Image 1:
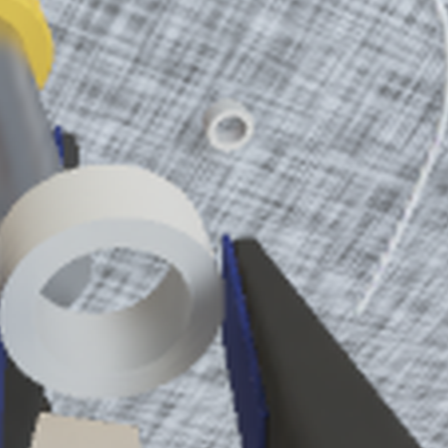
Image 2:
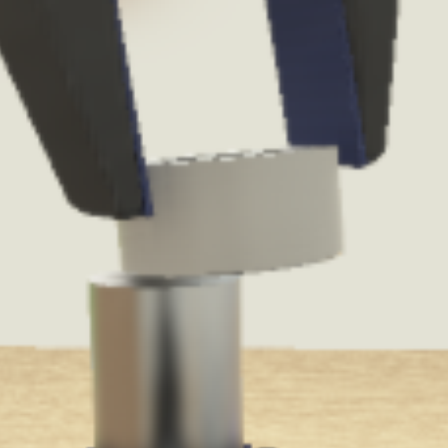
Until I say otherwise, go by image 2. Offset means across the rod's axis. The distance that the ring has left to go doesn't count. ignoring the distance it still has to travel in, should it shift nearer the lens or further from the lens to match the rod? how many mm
nearer the lens, 5 mm
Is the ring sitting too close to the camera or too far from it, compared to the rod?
Too far
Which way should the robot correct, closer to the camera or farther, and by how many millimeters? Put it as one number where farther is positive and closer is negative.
-5 mm
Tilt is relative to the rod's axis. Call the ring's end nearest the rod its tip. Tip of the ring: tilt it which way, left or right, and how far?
4.0° to the left
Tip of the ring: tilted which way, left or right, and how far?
4.0° to the right
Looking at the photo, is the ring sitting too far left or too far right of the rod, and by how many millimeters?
Too far right, 7 mm
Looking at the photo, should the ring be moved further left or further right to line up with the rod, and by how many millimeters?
Further left, 7 mm
